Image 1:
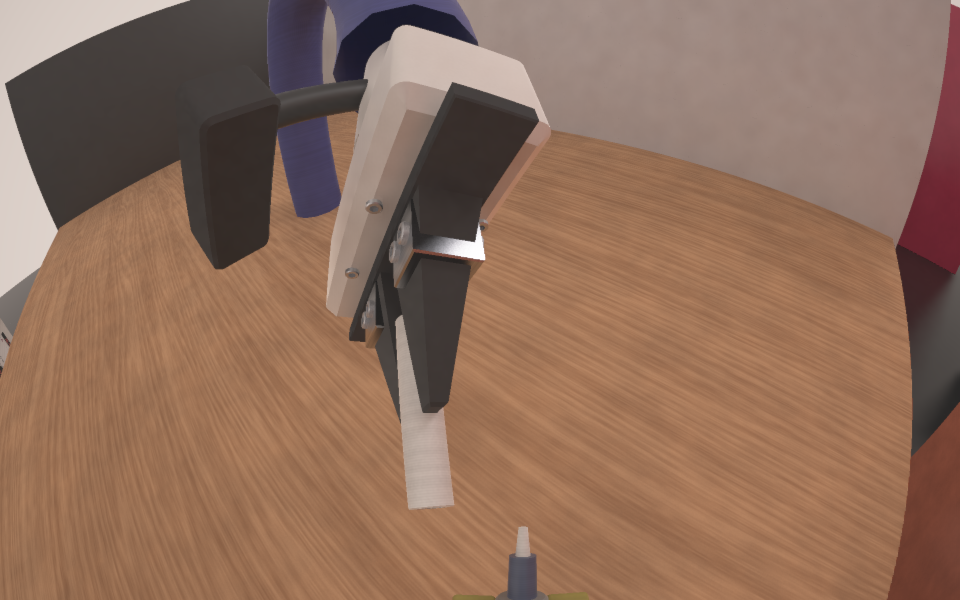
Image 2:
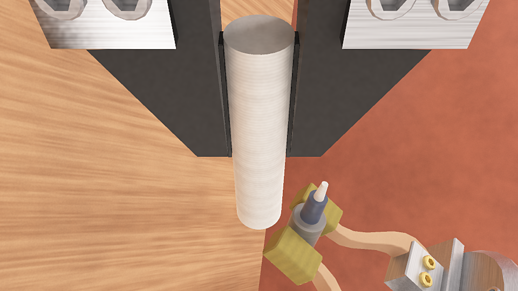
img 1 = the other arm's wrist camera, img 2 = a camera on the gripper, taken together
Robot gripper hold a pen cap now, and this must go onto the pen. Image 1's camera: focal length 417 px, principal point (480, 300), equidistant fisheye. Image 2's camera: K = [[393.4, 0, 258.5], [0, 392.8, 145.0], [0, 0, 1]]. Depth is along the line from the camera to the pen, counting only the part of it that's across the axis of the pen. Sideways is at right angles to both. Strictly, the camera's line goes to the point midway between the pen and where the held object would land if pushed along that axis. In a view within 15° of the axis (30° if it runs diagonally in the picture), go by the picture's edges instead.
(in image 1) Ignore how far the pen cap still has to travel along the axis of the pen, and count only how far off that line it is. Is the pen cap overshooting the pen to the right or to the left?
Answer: left
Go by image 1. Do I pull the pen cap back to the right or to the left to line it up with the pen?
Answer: right
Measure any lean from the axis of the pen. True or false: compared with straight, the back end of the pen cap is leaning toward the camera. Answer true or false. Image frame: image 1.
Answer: false
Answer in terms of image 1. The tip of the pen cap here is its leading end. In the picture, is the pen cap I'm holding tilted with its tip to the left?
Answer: No
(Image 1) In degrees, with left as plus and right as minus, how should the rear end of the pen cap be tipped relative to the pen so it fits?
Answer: -8°
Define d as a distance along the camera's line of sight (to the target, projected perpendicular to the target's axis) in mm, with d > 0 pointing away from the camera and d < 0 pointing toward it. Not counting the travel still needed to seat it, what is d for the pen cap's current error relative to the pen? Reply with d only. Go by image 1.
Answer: 12.6
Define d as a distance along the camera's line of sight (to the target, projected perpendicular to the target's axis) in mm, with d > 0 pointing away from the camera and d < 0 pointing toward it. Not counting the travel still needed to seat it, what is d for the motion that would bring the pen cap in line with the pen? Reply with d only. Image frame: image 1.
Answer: -12.6
